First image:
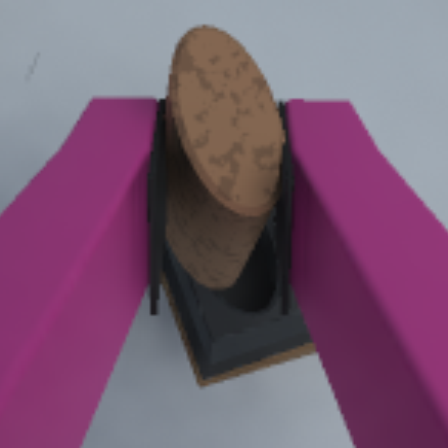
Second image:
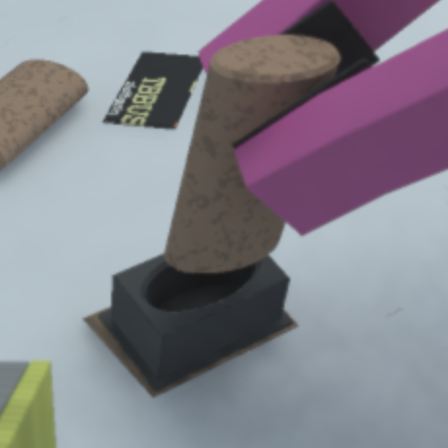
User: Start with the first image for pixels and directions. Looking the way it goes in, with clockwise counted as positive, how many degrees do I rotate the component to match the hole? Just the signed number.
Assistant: -2
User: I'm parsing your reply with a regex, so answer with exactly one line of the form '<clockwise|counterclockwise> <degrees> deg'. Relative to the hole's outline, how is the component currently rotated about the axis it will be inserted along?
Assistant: clockwise 2 deg
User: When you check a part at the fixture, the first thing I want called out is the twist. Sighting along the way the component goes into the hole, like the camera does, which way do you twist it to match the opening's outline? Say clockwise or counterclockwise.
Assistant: counterclockwise
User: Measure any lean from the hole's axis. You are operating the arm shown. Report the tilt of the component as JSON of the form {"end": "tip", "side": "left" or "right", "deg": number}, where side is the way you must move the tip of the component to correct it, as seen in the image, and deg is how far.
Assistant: {"end": "tip", "side": "right", "deg": 4}
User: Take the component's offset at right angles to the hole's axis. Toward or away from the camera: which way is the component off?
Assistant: Toward the camera
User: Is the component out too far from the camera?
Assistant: No
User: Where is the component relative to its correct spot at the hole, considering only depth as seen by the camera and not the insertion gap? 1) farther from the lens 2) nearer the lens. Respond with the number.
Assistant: 2
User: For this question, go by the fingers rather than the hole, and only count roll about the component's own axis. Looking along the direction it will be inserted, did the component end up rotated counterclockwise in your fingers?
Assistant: Yes
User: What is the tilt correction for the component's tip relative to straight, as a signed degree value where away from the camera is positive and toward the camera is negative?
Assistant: -7°
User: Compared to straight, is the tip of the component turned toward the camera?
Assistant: No
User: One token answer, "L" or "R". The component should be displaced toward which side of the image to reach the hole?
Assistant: R
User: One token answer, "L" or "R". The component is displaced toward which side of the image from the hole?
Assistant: L
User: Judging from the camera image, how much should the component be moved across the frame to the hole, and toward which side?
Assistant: 6.0 mm toward the right
